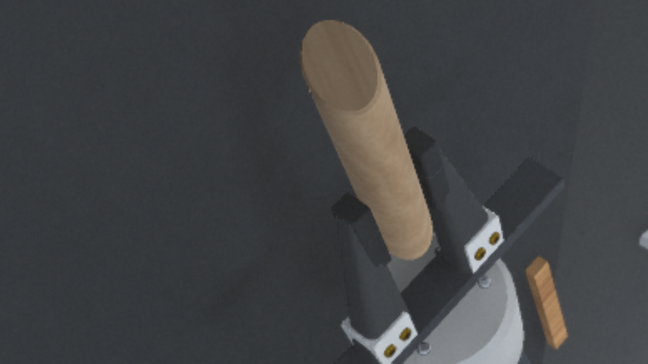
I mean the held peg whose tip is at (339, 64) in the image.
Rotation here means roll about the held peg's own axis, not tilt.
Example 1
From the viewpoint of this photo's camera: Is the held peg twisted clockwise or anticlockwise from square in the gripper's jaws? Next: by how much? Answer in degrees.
Clockwise, 27 degrees
